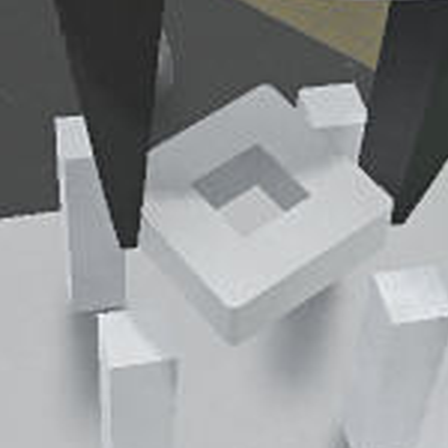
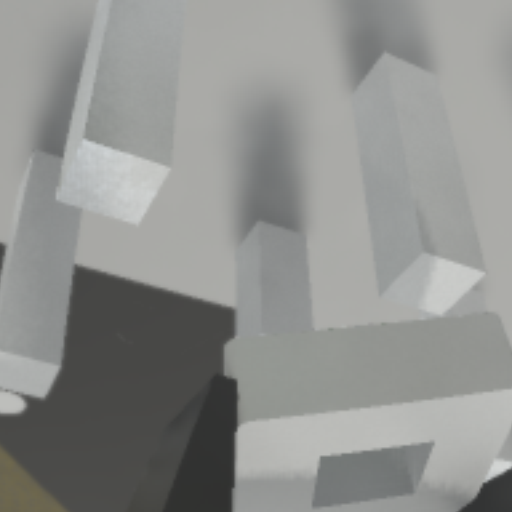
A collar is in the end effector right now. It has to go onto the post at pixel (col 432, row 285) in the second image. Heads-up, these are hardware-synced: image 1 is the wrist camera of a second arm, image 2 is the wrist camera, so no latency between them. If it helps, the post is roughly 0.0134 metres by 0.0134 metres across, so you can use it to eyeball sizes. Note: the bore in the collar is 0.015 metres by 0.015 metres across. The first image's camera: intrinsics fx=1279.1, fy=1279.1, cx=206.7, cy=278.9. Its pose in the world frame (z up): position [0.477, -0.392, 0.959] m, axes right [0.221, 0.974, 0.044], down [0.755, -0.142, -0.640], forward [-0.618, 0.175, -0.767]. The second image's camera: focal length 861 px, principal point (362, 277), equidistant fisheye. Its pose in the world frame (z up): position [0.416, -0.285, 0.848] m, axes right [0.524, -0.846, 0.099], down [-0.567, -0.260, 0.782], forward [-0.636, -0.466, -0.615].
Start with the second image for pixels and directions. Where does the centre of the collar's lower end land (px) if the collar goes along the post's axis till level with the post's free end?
(335, 247)
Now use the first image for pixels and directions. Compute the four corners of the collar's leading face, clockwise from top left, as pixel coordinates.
(112, 217), (265, 125), (390, 244), (232, 350)
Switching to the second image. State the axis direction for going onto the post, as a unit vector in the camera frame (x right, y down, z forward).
[-0.10, -0.78, 0.62]
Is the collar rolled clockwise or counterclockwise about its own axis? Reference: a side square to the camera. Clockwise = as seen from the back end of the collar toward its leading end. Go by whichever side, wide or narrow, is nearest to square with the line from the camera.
Clockwise
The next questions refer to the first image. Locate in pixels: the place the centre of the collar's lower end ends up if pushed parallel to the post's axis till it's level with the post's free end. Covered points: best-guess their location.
(240, 326)
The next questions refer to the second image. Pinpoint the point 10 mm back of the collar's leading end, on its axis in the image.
(367, 463)
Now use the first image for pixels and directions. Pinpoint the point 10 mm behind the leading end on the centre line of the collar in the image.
(250, 196)
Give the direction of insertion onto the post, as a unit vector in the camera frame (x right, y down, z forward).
[-0.04, 0.64, 0.77]
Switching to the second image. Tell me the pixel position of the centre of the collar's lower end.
(351, 401)
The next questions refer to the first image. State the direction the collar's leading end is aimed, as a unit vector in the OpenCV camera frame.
[0.02, 0.56, 0.83]
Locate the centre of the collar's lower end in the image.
(250, 230)
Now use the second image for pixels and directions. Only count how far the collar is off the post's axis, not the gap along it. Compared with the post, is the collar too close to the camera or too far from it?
Too close
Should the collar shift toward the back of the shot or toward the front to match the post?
Toward the back
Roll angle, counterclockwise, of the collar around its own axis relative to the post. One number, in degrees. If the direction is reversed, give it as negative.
24.4
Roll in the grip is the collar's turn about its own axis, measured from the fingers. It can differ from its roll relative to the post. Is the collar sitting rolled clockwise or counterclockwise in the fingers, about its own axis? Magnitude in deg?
25.1 degrees counterclockwise
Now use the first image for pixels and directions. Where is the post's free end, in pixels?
(137, 335)
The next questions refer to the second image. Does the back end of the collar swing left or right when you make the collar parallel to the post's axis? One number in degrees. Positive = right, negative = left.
-6.9
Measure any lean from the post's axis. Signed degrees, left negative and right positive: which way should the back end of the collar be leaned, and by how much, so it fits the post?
-6.9°
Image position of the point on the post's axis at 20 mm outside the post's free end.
(451, 385)
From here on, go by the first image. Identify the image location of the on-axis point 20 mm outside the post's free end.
(137, 269)
